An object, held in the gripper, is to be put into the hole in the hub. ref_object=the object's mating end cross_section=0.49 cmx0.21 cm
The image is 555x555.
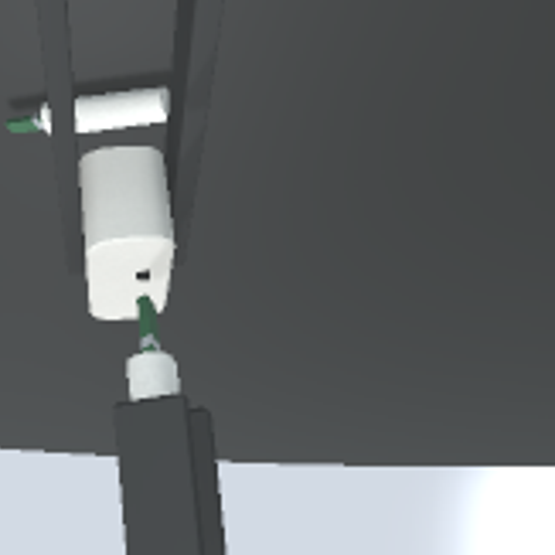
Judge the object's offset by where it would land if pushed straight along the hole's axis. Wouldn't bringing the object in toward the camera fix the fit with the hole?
Yes
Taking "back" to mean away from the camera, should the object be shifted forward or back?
forward
